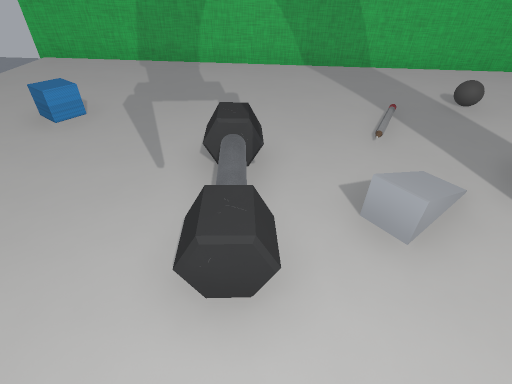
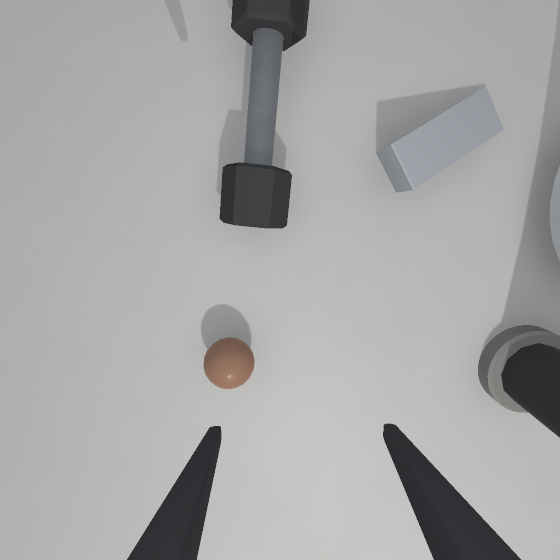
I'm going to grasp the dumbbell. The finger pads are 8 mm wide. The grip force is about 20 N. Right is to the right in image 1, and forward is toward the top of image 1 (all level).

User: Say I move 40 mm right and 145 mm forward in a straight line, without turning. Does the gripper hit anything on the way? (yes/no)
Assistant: no
